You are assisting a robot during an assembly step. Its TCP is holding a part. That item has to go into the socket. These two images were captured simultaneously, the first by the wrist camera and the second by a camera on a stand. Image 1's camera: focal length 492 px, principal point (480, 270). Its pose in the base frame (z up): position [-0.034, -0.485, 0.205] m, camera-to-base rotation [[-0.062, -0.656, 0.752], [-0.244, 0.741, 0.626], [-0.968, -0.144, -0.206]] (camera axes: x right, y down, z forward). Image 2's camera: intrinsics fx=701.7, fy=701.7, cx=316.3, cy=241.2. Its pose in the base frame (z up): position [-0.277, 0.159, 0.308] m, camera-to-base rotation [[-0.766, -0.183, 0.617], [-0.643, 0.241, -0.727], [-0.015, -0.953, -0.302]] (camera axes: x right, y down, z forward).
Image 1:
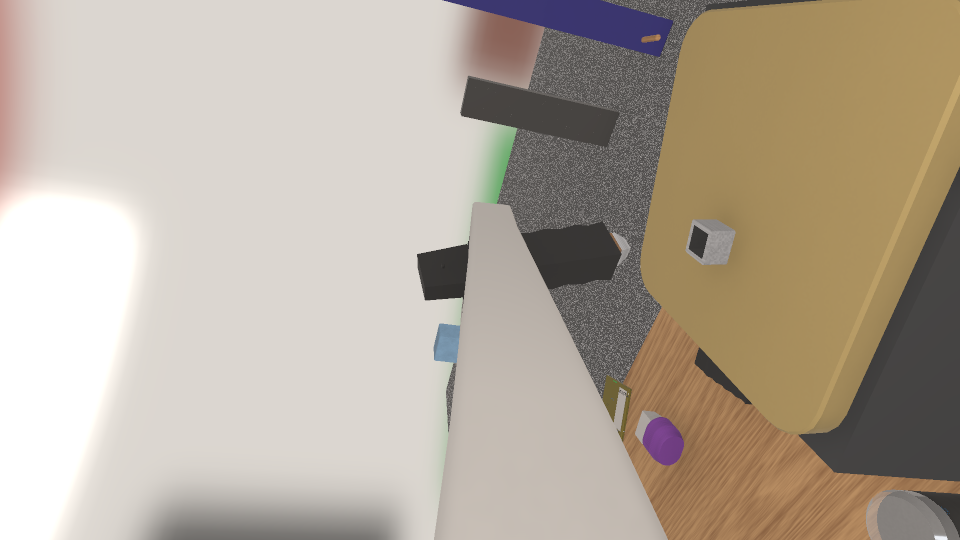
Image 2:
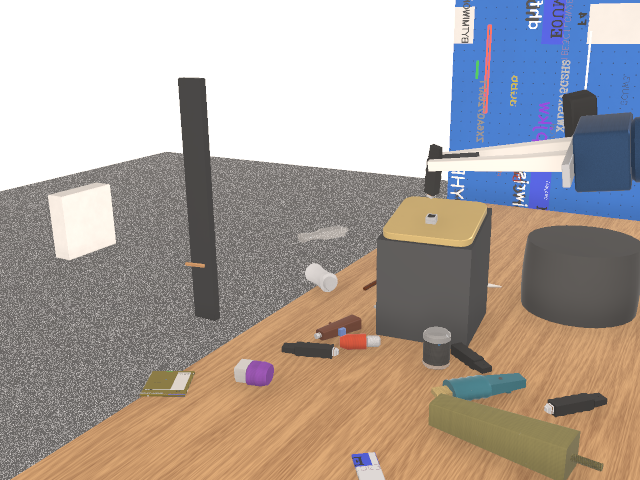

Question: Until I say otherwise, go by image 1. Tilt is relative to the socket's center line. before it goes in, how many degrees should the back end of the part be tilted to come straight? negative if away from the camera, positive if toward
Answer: -5°

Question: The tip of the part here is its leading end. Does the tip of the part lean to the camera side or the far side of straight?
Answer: It leans to the far side, by 5°.
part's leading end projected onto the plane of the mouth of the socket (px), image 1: (697, 246)
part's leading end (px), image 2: (431, 197)

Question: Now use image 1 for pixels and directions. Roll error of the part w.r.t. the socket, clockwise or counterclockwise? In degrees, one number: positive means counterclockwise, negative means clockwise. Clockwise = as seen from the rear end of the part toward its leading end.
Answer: -24

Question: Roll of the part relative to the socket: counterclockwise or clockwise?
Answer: clockwise
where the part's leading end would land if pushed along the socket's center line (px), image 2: (431, 216)

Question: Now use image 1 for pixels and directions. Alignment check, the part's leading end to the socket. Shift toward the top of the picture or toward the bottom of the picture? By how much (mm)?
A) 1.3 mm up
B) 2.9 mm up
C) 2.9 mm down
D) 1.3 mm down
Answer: A
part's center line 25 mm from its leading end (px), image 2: (433, 174)
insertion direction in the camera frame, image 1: [0.99, -0.02, 0.13]
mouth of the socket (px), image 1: (698, 241)
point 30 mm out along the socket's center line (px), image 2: (431, 187)
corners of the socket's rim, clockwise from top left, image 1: (694, 225), (708, 234), (701, 258), (688, 248)

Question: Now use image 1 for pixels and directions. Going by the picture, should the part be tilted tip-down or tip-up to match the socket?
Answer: tip-down
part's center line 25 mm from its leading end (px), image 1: (537, 260)
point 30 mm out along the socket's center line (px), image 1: (591, 243)
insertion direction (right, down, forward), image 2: [0.09, 0.89, 0.45]

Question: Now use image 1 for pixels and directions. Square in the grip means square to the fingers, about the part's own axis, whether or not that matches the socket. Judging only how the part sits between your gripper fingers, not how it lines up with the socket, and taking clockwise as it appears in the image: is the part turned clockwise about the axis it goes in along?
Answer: Yes

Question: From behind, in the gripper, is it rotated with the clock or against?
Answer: with
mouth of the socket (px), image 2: (431, 215)
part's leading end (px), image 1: (625, 247)

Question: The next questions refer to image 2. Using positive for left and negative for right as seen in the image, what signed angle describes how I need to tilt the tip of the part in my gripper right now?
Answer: -6°

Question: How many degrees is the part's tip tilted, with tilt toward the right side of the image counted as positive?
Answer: -6°
